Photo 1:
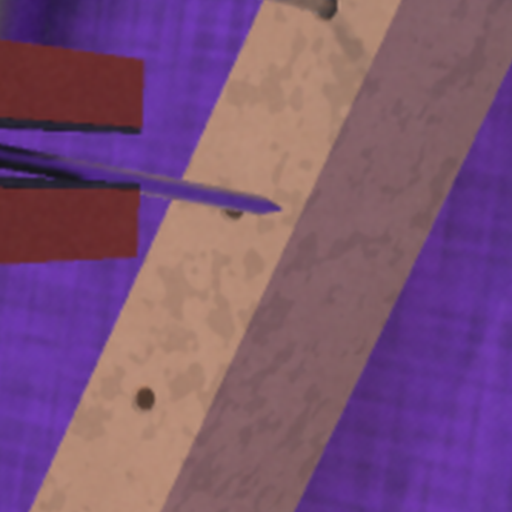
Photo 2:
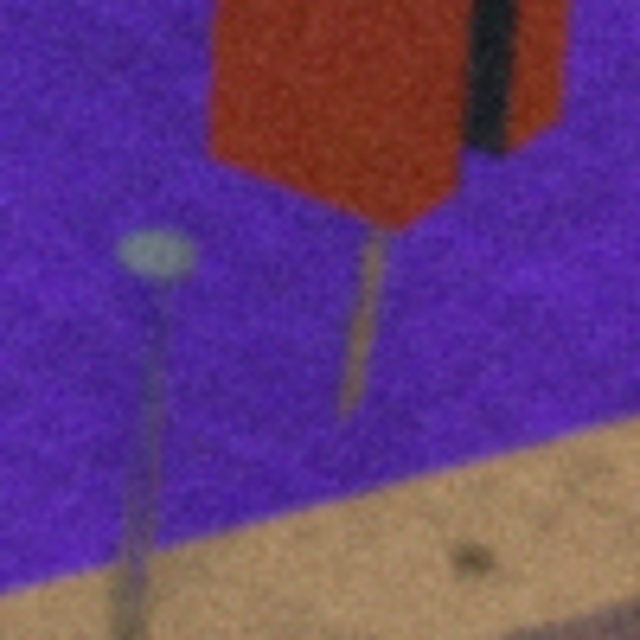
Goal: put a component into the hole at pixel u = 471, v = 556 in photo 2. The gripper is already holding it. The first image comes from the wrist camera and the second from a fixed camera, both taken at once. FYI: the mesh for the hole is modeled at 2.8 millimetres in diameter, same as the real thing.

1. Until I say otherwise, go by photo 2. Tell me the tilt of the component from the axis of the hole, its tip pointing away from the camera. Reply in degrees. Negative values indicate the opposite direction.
+8
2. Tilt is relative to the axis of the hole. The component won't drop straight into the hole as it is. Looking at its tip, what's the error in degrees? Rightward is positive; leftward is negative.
-3°
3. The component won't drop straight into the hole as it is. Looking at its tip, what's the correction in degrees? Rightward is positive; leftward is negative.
+3°
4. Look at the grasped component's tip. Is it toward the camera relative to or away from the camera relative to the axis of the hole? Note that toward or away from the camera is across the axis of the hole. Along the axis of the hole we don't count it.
away
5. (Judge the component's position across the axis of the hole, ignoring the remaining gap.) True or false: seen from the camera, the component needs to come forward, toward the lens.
True
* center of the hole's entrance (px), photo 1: (232, 206)
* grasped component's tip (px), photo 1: (281, 209)
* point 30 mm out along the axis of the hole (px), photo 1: (28, 191)
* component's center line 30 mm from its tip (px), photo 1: (50, 165)
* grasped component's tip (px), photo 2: (341, 424)
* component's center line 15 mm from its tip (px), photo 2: (370, 262)
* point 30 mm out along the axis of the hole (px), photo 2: (513, 186)
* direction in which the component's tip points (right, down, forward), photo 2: [-0.03, 0.74, 0.68]
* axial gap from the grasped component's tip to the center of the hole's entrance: 5.4 mm
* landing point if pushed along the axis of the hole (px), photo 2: (335, 488)
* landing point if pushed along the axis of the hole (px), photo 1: (311, 211)
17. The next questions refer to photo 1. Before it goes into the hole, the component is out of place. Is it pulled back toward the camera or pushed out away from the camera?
Pulled back
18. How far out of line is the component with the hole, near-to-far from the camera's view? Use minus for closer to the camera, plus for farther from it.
-11.0 mm
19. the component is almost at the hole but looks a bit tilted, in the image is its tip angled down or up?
its tip is angled down.
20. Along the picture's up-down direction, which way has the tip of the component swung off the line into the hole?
Downward
